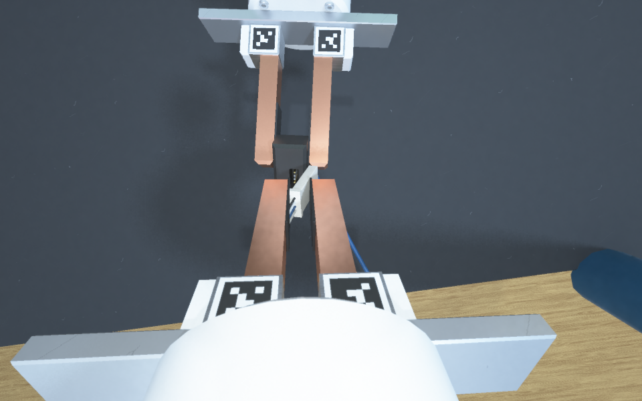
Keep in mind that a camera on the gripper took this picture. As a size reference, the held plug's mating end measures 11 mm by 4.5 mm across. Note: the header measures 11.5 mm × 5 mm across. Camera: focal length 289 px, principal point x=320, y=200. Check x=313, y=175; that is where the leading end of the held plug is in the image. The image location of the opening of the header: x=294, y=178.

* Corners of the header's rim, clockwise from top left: x=289, y=168, x=298, y=169, x=299, y=188, x=289, y=188
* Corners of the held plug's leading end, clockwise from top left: x=308, y=165, x=317, y=165, x=318, y=185, x=309, y=184
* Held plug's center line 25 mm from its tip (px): x=297, y=200
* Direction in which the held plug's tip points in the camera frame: [0.25, -0.49, 0.83]
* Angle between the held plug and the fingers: 18°
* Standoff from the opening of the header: 6 mm
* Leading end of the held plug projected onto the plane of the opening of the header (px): x=314, y=170
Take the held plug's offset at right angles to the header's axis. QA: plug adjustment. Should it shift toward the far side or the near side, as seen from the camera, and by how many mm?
Far side, 7 mm
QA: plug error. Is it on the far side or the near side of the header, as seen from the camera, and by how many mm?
Near side, 7 mm
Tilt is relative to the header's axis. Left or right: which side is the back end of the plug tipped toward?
Left
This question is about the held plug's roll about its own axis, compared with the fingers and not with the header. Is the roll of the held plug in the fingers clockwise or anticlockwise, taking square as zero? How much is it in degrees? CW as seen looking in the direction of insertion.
Anticlockwise, 3°
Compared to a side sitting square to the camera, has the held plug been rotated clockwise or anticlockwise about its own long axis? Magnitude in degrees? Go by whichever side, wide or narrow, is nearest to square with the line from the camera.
Anticlockwise, 32°
